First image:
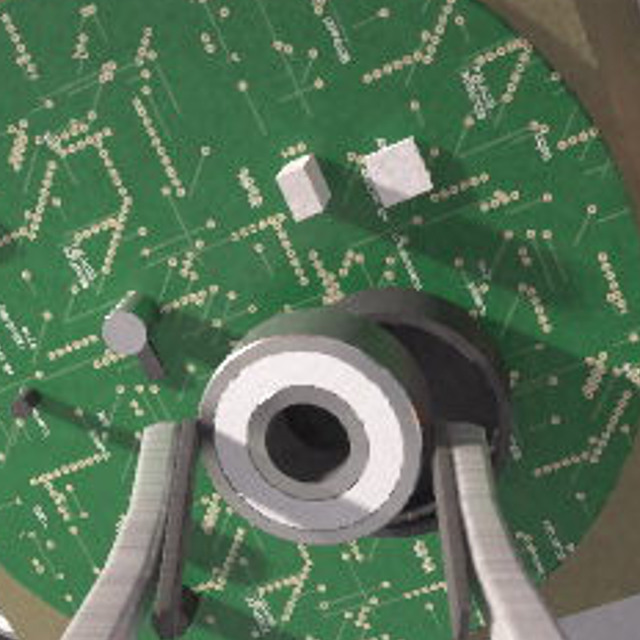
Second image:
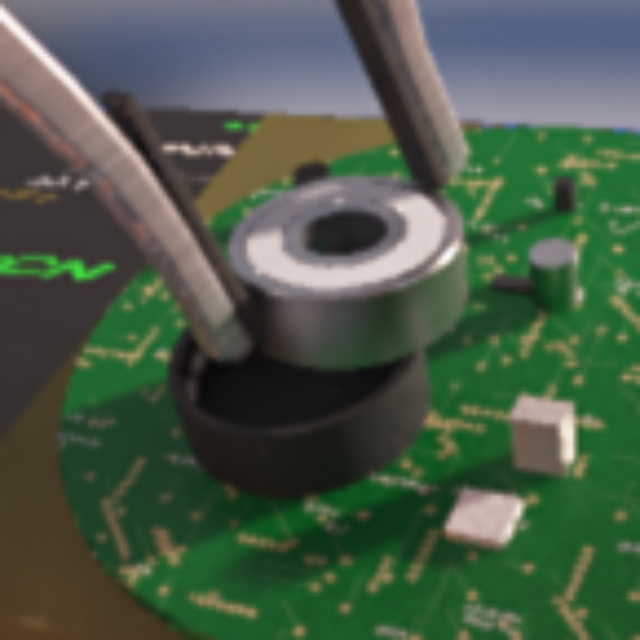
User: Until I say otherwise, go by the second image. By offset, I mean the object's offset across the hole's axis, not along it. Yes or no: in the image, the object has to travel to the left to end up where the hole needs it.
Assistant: Yes
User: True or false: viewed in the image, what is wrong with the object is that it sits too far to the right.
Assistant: True
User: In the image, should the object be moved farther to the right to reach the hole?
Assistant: No
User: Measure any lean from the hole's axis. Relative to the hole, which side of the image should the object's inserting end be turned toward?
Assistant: Right
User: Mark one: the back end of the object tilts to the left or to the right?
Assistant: right
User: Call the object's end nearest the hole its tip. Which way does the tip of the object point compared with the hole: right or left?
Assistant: Left
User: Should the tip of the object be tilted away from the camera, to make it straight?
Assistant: Yes
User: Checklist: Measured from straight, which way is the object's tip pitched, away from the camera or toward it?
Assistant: The tip is pitched 3° toward the camera.
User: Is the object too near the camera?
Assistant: No
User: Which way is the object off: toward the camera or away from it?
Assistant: Away from the camera, 1.4 mm.
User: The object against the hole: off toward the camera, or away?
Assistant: away
